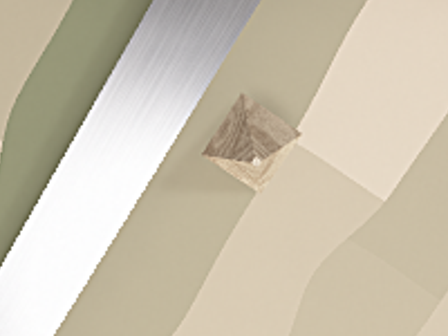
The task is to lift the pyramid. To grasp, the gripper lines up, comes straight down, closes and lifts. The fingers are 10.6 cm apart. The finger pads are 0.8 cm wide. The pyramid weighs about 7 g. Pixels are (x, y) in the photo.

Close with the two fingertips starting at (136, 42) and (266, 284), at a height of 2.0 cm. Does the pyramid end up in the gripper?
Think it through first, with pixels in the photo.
Way in: clear.
Between the pads: nothing. They close 0.6 cm to the side of it.
Answer: No
